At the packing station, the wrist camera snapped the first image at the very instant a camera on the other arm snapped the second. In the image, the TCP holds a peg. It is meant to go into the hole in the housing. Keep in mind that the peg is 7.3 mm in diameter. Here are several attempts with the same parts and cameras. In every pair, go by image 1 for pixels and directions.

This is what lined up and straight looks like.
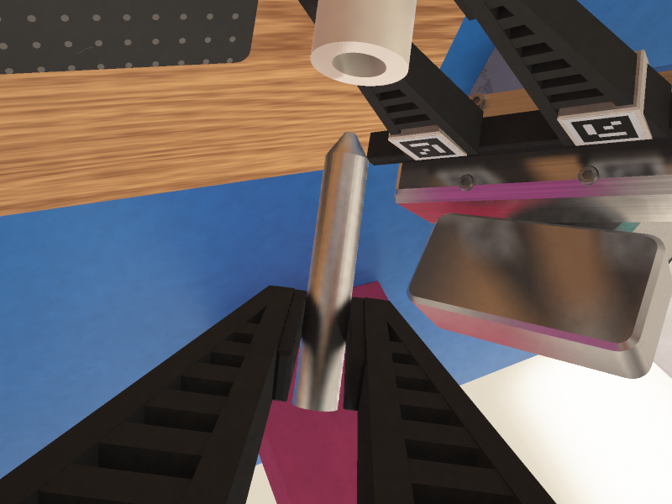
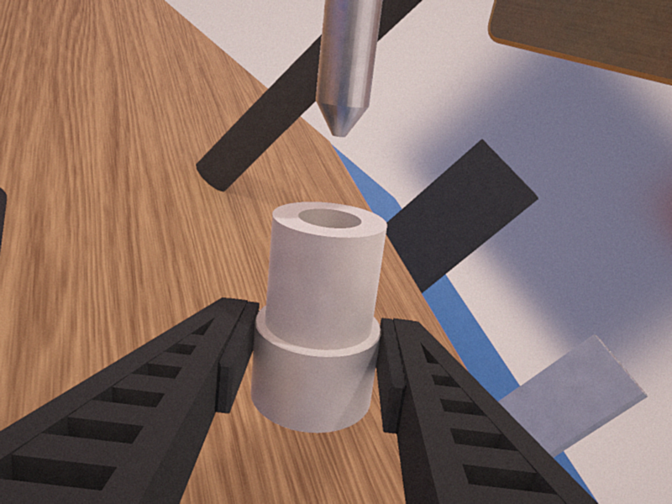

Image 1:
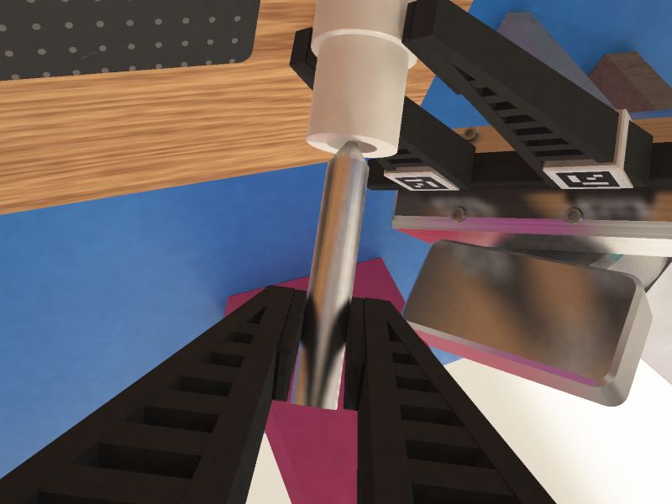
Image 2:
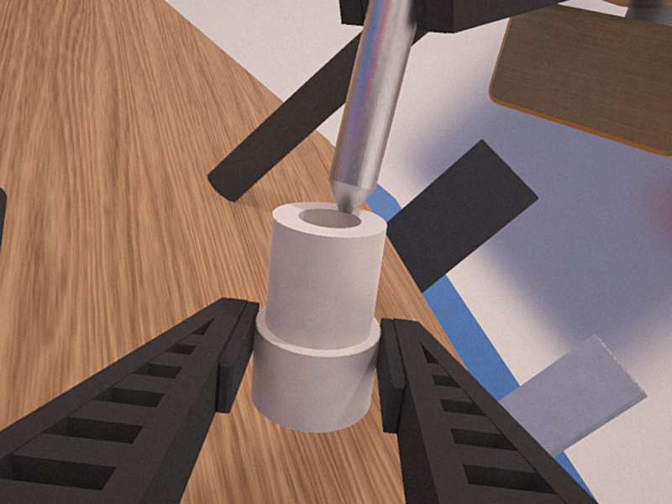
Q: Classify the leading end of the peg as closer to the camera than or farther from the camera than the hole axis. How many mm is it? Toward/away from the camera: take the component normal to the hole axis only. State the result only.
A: closer, 3.4 mm
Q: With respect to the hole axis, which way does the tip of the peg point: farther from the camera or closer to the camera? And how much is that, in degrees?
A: farther, 12 degrees
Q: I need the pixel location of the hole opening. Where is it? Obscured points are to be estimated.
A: (351, 146)

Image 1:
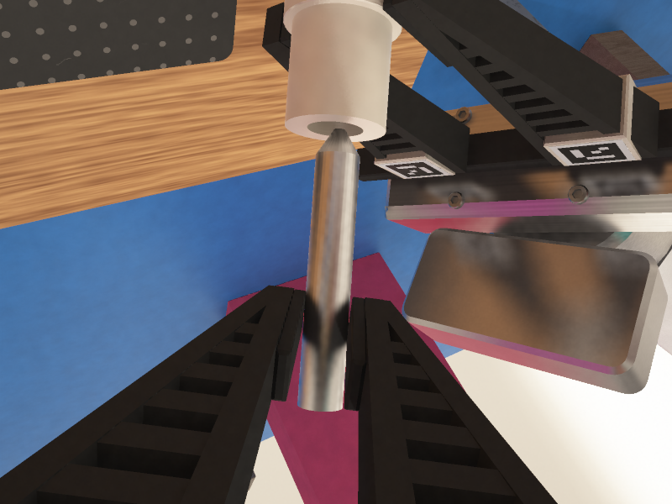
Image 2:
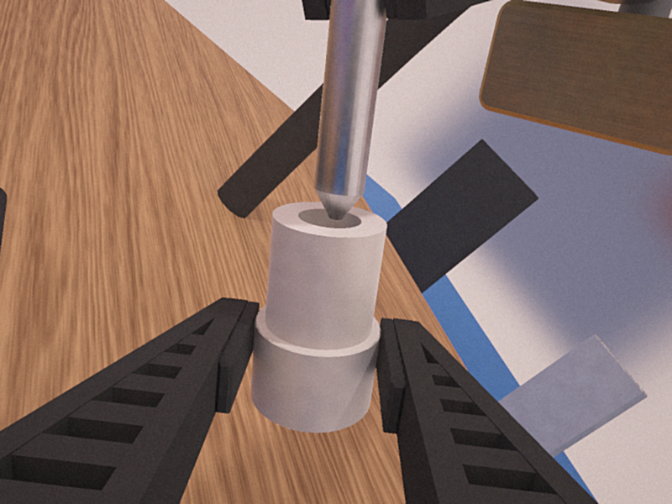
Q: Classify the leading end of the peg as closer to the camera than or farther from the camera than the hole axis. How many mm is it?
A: closer, 0.4 mm
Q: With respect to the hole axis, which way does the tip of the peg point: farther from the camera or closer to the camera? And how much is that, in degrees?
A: 0 degrees
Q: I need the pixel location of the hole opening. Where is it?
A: (335, 129)

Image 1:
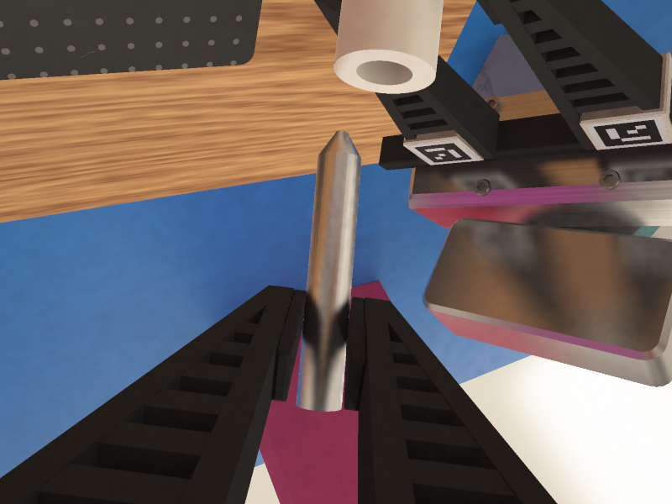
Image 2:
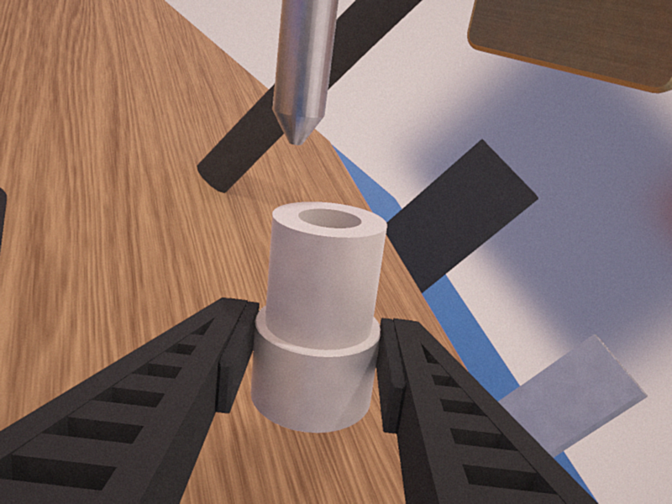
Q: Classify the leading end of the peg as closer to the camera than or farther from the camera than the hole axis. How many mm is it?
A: farther, 2.4 mm
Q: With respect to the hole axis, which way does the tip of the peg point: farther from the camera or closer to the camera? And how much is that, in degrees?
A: 0 degrees
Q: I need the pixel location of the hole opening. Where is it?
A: (384, 73)
